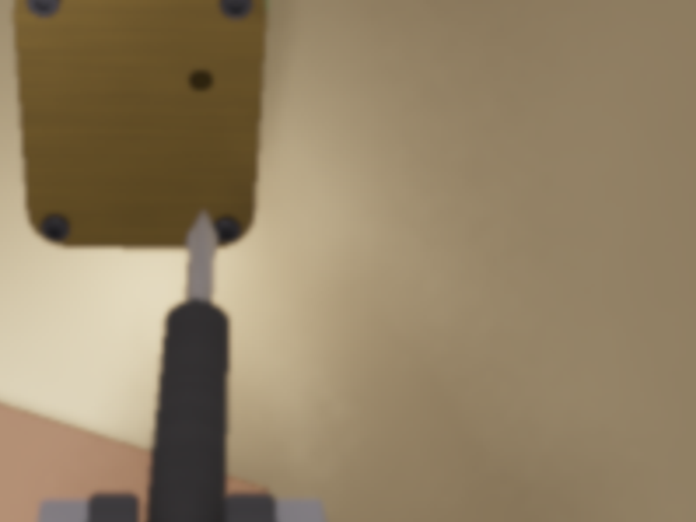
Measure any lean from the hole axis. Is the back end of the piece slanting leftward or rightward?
It slants leftward.
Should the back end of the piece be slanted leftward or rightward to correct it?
It should be slanted rightward.
